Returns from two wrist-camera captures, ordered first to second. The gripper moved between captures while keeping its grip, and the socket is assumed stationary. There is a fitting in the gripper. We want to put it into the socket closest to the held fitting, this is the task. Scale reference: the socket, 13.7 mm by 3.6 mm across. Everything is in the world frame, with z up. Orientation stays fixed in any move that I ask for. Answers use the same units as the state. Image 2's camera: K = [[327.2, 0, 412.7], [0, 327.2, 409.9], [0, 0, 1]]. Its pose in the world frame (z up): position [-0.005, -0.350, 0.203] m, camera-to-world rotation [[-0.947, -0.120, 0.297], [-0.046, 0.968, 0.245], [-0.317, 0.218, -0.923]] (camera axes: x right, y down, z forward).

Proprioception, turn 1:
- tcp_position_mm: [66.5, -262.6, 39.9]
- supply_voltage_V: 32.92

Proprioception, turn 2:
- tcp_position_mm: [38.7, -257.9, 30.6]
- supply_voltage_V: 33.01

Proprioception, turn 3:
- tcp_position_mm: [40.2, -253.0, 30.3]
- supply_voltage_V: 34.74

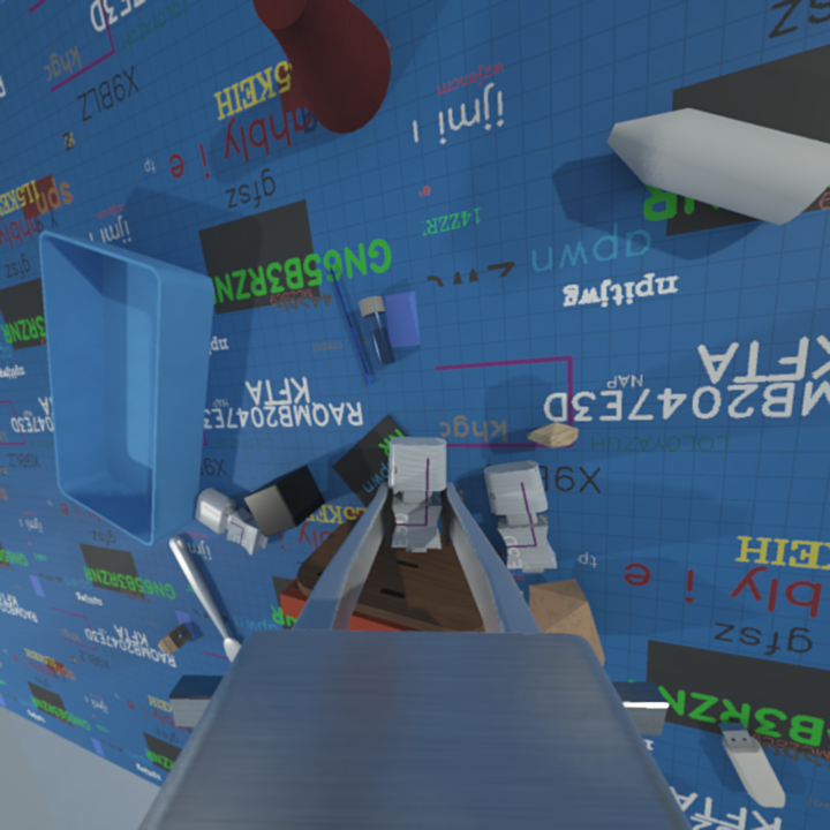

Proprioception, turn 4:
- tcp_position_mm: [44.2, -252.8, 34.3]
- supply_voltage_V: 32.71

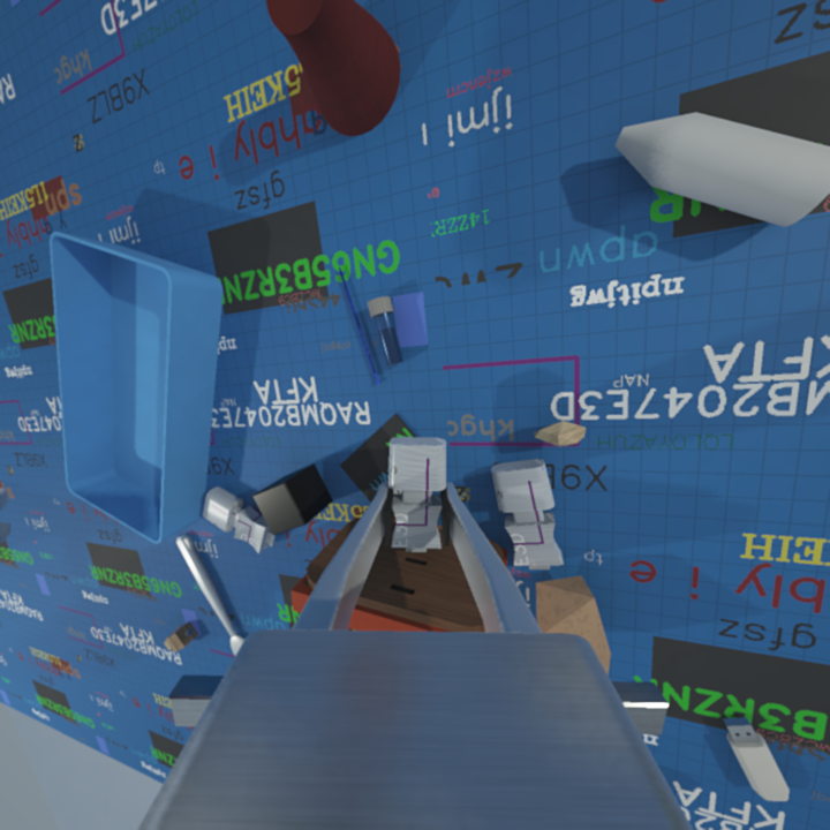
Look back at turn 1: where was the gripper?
[66.5, -262.6, 39.9]
